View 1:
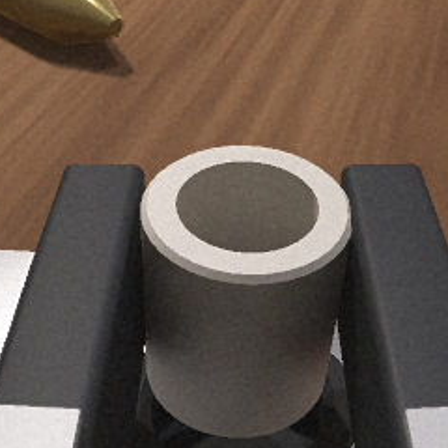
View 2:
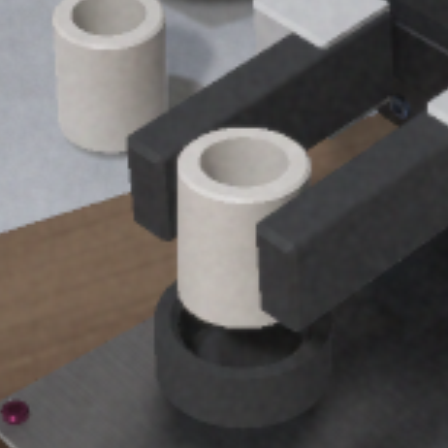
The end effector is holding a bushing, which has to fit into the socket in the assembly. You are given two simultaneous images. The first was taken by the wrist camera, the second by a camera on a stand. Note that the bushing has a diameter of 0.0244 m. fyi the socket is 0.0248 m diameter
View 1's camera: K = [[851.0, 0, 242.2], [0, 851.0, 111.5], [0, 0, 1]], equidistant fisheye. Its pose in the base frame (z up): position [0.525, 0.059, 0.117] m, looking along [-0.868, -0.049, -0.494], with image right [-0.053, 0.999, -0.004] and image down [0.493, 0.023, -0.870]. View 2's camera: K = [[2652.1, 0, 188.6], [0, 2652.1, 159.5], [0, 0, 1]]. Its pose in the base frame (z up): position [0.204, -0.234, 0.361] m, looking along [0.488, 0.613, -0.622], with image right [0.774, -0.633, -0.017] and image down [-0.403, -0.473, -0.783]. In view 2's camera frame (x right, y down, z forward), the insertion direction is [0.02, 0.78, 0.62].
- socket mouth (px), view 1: [237, 400]
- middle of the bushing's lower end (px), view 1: [236, 365]
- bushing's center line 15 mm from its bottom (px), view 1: [241, 288]
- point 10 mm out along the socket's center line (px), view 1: [236, 352]
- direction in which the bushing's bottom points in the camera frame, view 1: [-0.05, 0.84, 0.55]
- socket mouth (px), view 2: [243, 317]
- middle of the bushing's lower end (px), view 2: [243, 288]
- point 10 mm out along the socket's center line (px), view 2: [242, 277]
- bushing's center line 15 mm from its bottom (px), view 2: [243, 223]
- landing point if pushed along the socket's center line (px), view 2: [243, 317]
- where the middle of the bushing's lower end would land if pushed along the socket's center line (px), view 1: [237, 400]

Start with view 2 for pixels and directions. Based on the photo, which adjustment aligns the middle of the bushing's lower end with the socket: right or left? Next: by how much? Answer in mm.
0.0 mm

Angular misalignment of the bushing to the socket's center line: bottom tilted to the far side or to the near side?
near side

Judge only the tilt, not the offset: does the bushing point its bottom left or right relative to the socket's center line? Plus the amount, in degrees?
0.6° left
